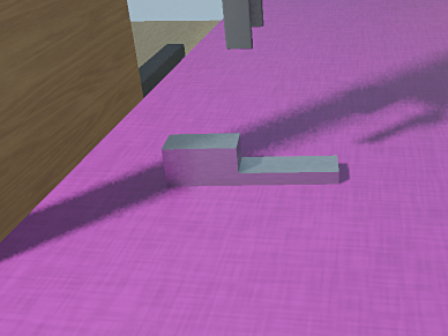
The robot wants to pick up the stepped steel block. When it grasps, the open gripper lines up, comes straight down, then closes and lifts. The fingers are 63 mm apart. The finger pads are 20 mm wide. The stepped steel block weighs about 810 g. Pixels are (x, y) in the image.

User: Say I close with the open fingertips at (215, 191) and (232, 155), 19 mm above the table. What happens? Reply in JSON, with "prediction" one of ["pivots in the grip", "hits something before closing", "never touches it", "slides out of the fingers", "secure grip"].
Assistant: {"prediction": "hits something before closing"}
